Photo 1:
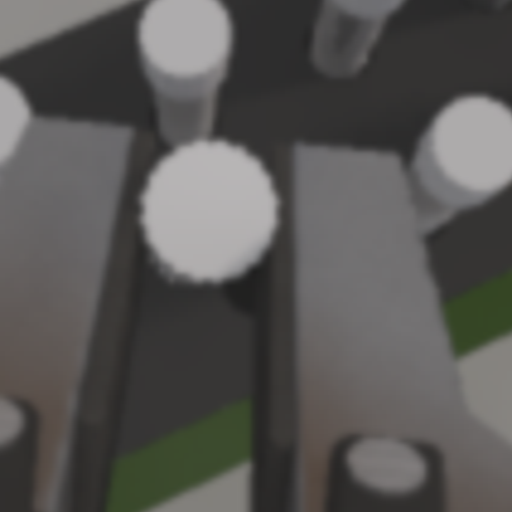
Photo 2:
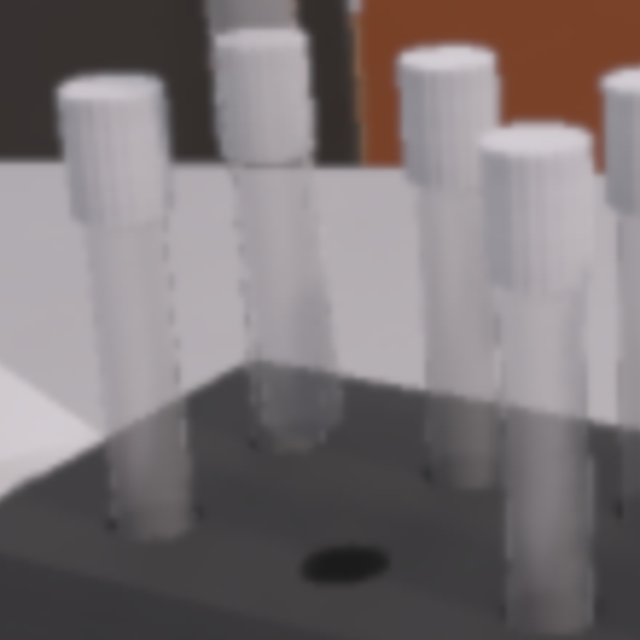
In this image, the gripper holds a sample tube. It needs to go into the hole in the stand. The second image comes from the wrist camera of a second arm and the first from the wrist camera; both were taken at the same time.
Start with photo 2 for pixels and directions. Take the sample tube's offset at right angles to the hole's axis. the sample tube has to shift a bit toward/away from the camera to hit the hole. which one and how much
toward, 10.7 mm
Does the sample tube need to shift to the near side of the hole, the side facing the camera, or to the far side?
near
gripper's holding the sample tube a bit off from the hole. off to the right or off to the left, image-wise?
to the left
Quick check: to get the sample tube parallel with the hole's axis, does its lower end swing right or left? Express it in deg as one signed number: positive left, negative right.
3
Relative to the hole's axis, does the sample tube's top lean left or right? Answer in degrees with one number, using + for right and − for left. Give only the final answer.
-3
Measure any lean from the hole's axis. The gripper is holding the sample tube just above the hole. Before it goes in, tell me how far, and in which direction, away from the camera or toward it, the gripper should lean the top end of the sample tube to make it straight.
3 degrees, away from the camera
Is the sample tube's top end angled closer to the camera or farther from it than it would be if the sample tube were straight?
It's angled closer to the camera.
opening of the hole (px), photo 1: [257, 279]
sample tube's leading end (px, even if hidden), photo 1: [182, 250]
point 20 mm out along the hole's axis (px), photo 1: [264, 265]
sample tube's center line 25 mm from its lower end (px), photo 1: [187, 243]
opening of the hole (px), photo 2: [343, 561]
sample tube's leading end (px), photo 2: [306, 423]
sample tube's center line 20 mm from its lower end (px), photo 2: [284, 257]
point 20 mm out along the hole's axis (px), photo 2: [331, 390]
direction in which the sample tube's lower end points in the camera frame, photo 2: [0.04, 0.92, 0.38]
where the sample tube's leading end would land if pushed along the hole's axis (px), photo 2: [313, 521]
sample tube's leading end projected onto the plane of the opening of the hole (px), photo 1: [182, 259]
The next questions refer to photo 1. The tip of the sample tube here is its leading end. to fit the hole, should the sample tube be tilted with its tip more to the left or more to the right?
right
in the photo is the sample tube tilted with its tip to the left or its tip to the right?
left
